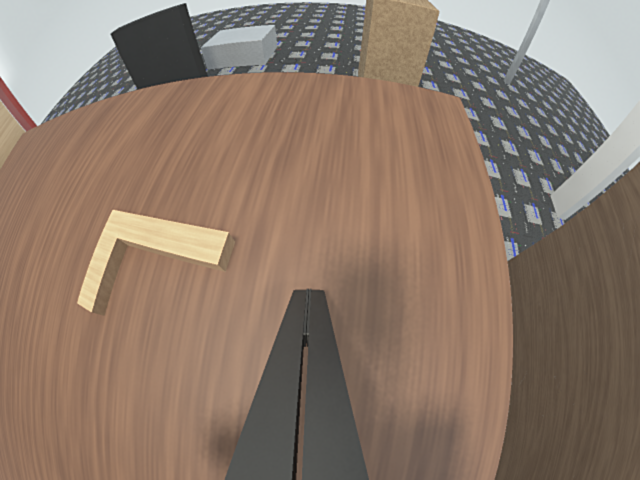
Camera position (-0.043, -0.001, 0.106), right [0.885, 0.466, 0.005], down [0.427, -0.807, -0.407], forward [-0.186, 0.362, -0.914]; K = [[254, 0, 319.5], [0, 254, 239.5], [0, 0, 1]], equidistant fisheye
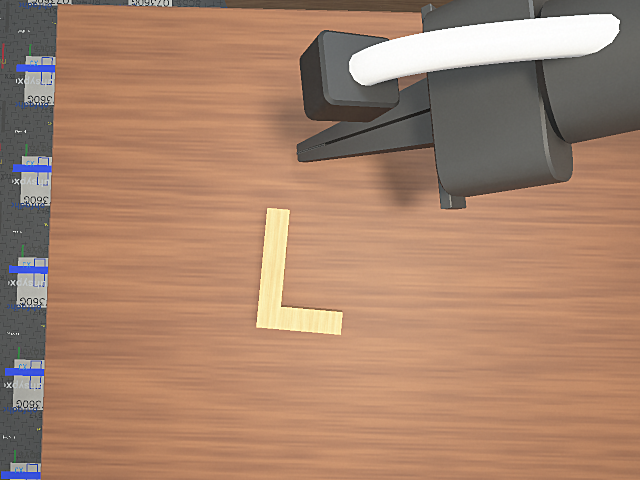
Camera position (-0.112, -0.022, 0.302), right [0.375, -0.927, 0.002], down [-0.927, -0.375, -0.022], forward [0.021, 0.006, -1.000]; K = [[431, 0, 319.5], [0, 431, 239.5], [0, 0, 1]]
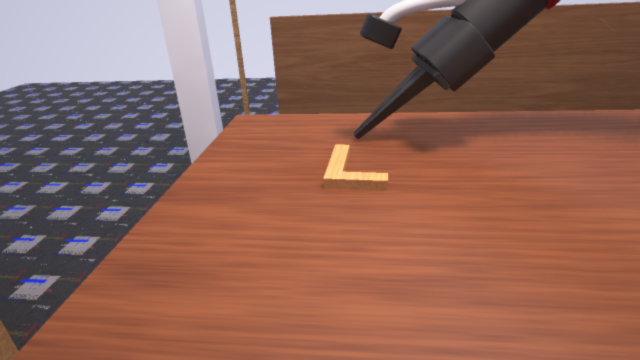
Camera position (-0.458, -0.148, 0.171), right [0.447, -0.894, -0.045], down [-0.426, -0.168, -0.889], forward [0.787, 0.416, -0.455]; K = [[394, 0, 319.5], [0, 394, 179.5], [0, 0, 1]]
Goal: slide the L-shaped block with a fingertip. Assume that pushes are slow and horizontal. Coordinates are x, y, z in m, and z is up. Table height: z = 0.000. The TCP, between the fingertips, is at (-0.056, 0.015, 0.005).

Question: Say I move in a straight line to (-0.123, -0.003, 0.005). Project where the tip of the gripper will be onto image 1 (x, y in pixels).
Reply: (168, 256)

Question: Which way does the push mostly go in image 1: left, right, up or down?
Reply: left

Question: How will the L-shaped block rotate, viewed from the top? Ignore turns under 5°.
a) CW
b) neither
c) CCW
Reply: b

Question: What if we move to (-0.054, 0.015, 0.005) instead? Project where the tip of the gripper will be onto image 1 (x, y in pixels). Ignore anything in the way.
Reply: (312, 296)

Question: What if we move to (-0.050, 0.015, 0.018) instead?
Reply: (321, 294)
